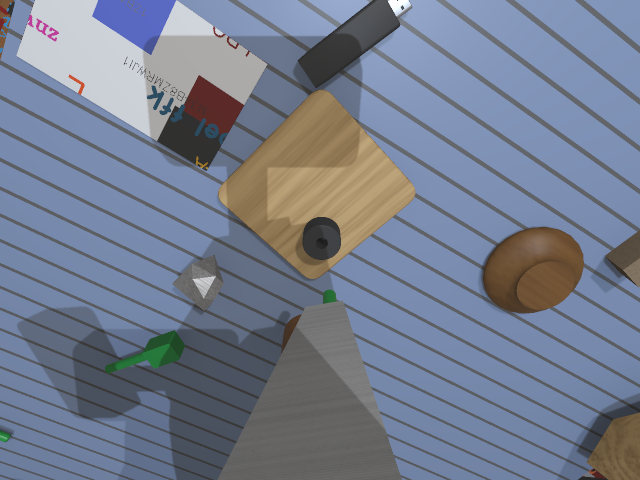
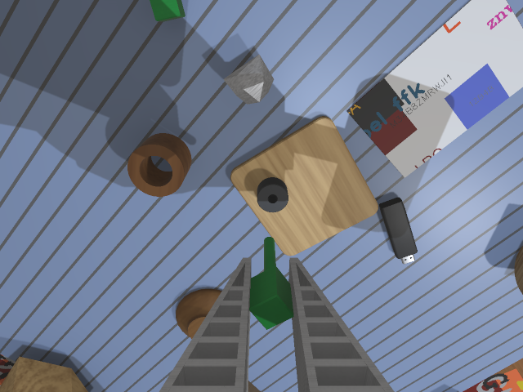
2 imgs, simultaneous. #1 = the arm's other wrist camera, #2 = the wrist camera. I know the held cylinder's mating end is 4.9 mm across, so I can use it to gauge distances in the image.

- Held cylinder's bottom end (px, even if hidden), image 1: (329,294)
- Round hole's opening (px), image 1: (321,243)
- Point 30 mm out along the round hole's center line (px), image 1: (322,277)
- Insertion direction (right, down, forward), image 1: [0.00, -0.43, 0.90]
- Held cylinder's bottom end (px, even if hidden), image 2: (269,240)
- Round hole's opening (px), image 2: (272,198)
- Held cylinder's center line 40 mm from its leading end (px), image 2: (271,303)
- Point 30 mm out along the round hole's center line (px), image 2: (274,226)
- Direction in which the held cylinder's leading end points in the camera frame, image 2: [0.00, -0.43, 0.90]
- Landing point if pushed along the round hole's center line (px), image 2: (267,202)
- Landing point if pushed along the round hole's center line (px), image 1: (327,247)
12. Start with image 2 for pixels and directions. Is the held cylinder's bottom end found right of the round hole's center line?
No
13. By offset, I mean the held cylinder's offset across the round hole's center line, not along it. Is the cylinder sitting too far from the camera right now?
Yes
